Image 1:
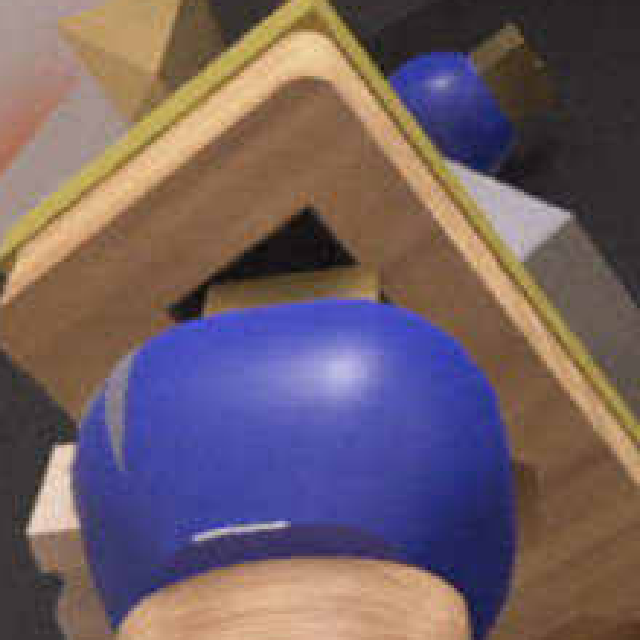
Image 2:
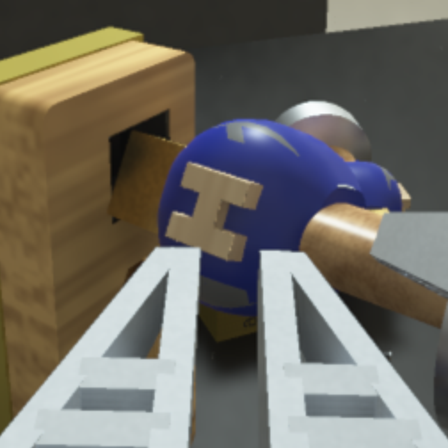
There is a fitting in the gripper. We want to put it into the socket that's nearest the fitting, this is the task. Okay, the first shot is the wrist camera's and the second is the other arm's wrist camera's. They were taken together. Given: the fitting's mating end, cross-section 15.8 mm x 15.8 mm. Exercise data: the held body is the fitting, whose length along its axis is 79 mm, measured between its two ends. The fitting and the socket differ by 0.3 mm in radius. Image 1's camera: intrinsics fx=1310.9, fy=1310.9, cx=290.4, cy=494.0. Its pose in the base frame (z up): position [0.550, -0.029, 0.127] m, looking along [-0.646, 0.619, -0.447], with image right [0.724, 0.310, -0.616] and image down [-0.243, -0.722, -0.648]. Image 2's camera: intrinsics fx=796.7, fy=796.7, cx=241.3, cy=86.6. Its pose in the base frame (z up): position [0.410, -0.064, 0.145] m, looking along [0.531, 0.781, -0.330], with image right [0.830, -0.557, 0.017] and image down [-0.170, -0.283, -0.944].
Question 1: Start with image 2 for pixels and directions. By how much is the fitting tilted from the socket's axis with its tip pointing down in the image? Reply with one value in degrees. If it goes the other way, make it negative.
-1

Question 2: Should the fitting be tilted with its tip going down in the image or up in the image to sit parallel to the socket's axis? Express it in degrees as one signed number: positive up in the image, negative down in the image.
-1

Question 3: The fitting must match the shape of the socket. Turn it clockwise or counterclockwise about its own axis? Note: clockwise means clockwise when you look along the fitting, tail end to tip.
counterclockwise

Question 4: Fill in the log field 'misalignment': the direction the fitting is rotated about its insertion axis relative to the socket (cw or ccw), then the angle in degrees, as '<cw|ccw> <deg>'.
cw 28

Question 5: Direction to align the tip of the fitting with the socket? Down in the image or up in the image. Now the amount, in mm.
up, 2 mm

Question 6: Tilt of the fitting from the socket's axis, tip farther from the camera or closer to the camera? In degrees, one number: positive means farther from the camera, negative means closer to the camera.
2

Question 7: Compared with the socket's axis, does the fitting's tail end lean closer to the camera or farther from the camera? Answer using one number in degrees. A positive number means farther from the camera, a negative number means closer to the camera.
-2

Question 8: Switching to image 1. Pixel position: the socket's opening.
(292, 324)

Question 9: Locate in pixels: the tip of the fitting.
(305, 344)

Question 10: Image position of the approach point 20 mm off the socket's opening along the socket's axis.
(293, 433)

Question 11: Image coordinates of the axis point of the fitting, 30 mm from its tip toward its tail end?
(295, 532)

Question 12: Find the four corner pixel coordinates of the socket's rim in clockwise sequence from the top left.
(172, 311), (308, 211), (411, 337), (278, 426)

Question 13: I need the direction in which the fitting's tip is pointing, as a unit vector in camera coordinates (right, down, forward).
[0.04, -0.59, 0.81]

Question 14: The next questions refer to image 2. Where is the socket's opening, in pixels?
(141, 164)

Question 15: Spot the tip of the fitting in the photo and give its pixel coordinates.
(144, 176)

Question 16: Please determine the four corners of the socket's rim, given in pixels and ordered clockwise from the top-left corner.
(111, 138), (168, 111), (169, 188), (114, 220)

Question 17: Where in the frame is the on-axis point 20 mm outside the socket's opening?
(229, 192)

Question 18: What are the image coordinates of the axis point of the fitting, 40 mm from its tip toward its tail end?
(327, 240)

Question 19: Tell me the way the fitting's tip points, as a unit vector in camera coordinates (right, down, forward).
[-0.81, -0.20, 0.54]

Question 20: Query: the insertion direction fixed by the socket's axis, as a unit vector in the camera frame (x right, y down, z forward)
[-0.84, -0.19, 0.51]

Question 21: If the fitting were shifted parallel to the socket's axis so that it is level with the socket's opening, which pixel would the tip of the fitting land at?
(141, 175)

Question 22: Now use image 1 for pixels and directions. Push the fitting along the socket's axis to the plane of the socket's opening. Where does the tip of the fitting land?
(305, 341)

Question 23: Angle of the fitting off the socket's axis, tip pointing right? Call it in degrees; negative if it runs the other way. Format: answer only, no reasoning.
2

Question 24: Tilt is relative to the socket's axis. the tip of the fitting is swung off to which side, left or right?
right
